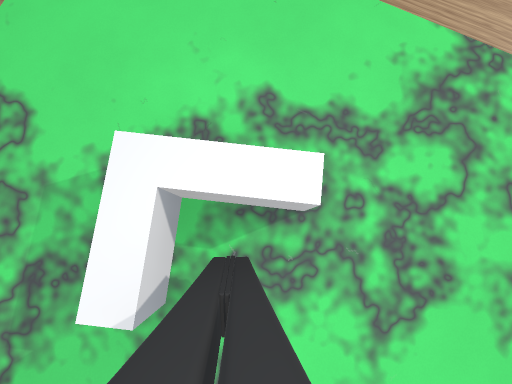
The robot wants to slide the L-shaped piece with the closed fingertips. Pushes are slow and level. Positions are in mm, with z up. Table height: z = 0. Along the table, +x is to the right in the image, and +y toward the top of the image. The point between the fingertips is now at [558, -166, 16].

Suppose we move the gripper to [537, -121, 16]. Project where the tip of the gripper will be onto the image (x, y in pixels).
[186, 168]

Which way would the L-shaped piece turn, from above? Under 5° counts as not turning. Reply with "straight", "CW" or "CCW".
CCW
